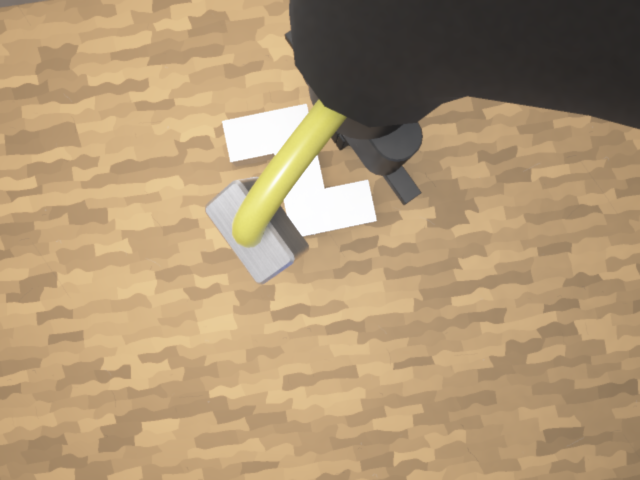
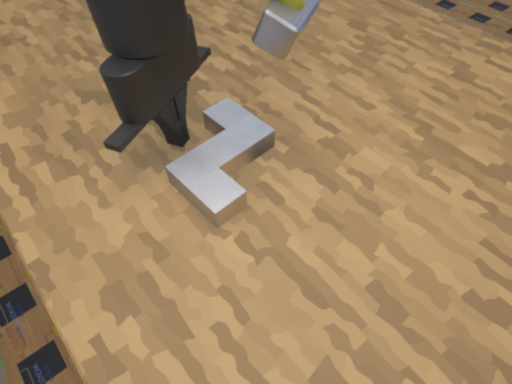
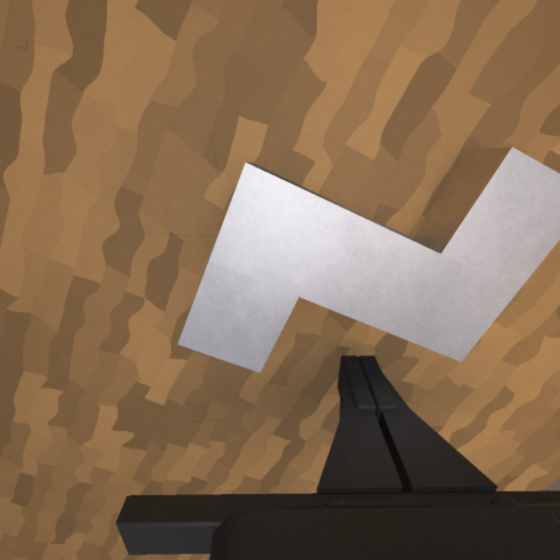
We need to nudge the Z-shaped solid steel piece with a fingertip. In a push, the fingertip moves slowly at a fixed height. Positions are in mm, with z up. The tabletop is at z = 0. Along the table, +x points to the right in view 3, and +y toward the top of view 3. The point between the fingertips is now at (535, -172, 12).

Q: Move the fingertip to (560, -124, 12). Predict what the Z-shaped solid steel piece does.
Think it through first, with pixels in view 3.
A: The push goes from (355, 371) to (449, 243).
In view 3, it goes mostly up.
The center of mass is at (359, 265). Projected to the push's height, it's at (362, 268).
The push's line passes right of the center of mass.
Pushing up, right of the center of mass, turns it counterclockwise.
Answer: It slides, and turns counterclockwise by about 40° (seen from above).
